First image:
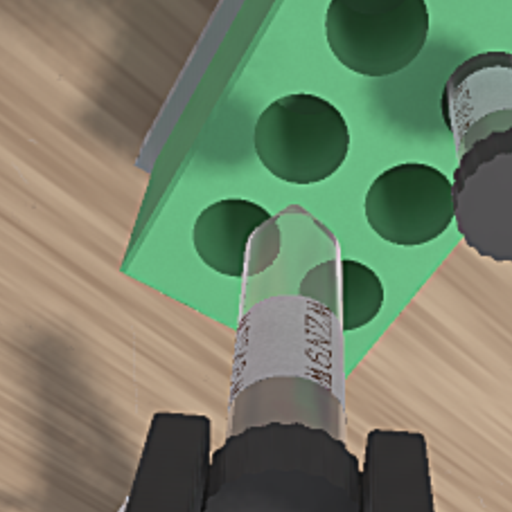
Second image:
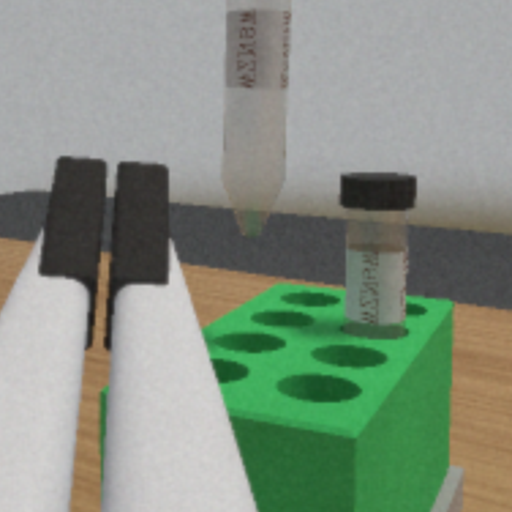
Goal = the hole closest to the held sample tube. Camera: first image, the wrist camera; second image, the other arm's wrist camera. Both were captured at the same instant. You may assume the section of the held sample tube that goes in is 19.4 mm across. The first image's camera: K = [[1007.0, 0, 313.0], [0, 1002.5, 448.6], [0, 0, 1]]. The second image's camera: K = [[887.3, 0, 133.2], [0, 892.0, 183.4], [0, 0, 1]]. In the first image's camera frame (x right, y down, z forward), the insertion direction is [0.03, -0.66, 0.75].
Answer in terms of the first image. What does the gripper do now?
It's lined up and straight, so guide it straight in.
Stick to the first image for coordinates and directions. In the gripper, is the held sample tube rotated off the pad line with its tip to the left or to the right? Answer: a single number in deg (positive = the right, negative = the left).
-2
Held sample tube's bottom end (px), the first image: x=294, y=214
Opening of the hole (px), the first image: x=301, y=140
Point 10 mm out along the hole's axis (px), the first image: x=299, y=158
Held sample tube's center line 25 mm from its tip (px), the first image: x=292, y=277
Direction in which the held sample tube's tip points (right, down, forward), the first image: [0.01, -0.67, 0.74]
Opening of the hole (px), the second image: x=250, y=342
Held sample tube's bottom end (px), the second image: x=251, y=235
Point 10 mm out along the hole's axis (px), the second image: x=250, y=311
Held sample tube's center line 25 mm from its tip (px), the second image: x=253, y=156
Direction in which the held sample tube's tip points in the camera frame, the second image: [-0.02, 0.99, 0.12]
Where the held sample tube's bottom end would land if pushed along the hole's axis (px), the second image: x=250, y=342
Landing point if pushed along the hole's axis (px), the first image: x=301, y=144
